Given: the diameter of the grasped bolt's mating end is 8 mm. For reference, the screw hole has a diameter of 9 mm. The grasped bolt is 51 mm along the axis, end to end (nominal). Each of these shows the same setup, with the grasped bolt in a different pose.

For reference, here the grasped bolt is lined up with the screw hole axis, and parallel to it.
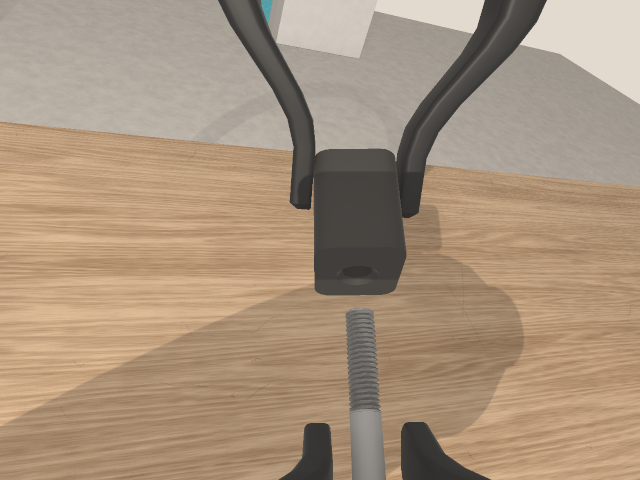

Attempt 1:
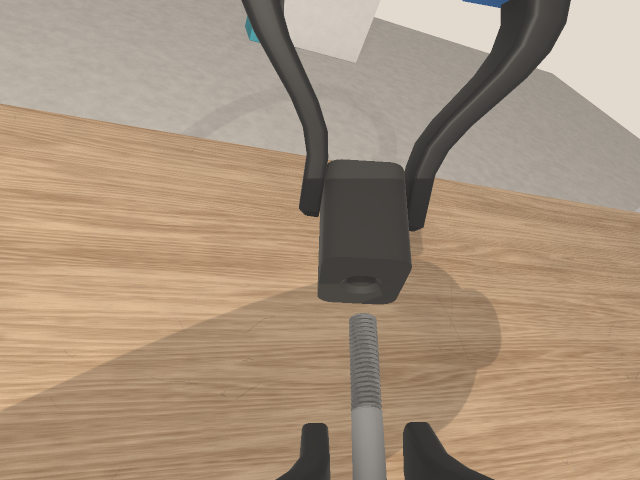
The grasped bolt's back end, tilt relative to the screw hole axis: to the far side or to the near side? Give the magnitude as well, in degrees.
9° to the near side
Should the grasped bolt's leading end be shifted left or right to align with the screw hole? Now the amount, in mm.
0.3 mm left
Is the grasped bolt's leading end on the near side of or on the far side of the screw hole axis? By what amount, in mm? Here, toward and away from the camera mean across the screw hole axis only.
1.4 mm to the far side
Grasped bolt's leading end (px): [362, 319]
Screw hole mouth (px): [361, 285]
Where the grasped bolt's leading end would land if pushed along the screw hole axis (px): [362, 287]

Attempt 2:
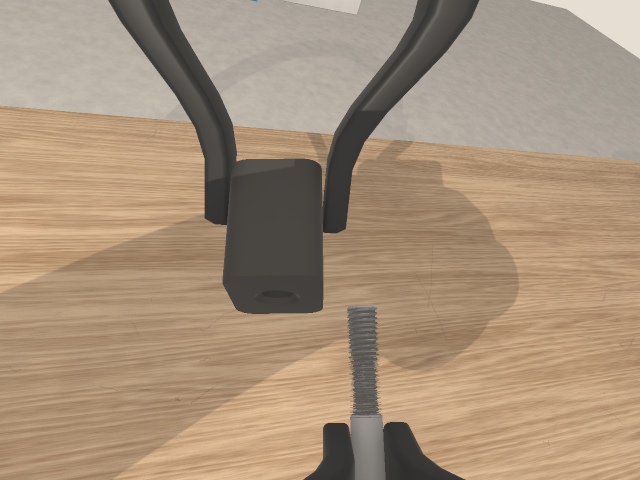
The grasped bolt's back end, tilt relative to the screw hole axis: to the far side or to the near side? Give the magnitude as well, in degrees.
8° to the far side
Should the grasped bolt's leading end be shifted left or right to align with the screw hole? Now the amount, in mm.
22.1 mm left
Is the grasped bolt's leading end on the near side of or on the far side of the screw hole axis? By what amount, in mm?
2.0 mm to the near side
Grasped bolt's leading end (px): [361, 307]
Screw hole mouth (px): [277, 298]
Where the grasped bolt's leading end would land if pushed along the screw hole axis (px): [361, 295]

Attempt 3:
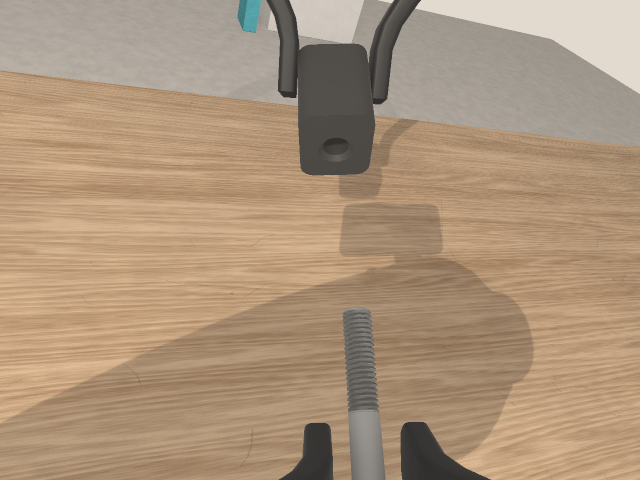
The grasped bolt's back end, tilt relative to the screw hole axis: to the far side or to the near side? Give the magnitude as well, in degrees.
0°
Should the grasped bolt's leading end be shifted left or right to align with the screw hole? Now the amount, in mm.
3.0 mm left
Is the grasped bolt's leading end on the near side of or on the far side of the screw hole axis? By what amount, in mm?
2.3 mm to the near side
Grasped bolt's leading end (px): [356, 312]
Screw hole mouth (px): [335, 150]
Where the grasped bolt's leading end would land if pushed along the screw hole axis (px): [344, 144]
